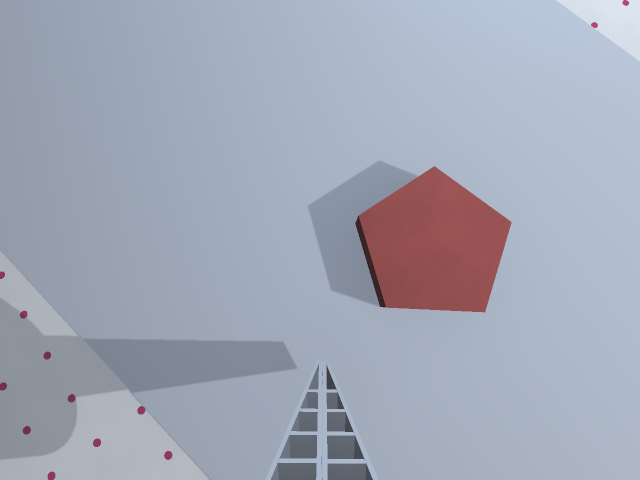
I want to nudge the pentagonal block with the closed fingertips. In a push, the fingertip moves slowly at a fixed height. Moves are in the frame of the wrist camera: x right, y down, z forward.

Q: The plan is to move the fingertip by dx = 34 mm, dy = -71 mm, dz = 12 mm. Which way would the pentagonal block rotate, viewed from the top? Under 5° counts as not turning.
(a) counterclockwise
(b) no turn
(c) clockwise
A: c

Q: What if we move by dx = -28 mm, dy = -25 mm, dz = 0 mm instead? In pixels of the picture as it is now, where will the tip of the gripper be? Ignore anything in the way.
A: [262, 316]

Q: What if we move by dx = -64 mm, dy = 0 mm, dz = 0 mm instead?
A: [184, 371]
